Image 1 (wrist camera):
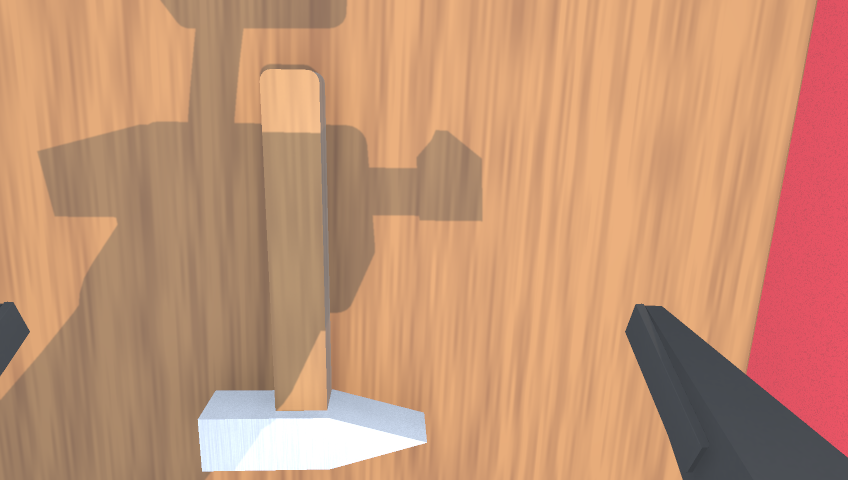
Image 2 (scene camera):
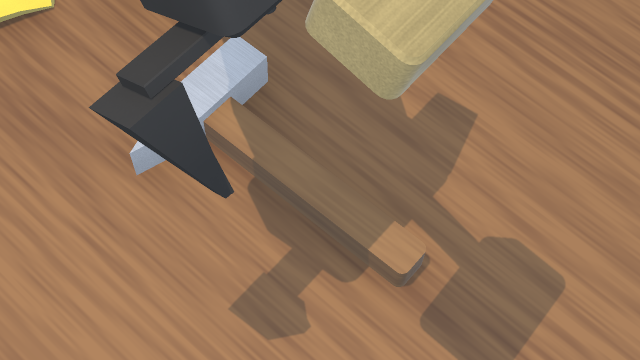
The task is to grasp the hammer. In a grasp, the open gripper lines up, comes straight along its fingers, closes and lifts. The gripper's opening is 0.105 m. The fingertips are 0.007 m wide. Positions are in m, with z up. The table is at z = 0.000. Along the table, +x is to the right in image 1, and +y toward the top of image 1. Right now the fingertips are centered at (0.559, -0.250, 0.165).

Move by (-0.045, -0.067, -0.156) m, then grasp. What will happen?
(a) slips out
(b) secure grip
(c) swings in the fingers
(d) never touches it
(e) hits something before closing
c

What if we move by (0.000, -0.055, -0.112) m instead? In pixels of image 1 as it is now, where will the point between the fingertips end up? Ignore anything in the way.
(369, 346)

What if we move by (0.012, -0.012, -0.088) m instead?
(399, 254)

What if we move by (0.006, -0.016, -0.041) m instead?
(376, 317)

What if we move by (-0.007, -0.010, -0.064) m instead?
(334, 268)

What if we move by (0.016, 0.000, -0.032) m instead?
(417, 264)

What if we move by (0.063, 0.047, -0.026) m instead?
(647, 47)
